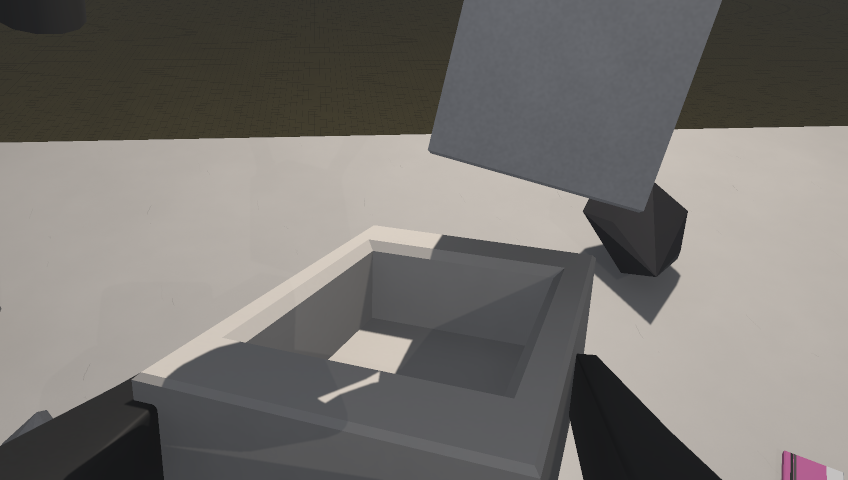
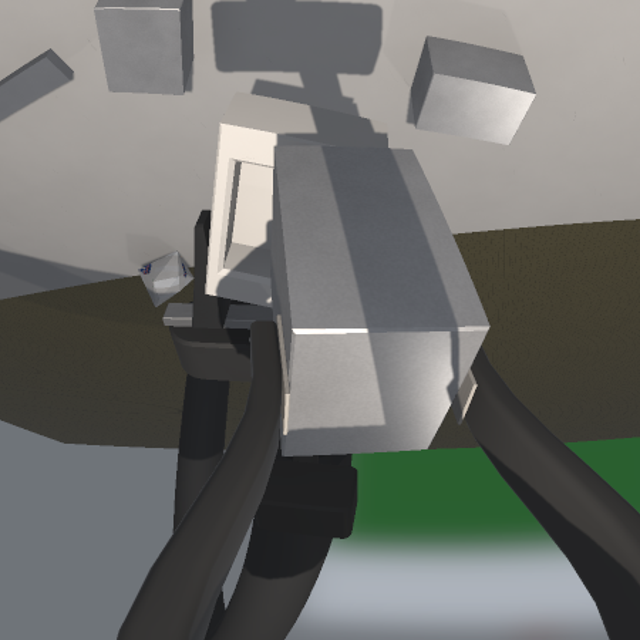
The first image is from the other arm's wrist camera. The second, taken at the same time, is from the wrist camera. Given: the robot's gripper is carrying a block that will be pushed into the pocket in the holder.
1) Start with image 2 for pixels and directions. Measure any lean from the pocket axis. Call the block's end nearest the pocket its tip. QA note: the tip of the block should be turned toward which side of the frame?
Right
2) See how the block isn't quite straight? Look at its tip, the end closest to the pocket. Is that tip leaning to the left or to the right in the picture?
Left
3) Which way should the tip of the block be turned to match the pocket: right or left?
Right
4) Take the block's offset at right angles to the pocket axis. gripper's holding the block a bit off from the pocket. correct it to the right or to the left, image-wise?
to the left
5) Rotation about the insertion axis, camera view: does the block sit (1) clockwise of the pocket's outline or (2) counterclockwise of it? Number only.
2
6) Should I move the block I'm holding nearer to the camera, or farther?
I should move it farther.
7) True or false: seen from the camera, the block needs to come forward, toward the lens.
False
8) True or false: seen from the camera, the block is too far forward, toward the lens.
True
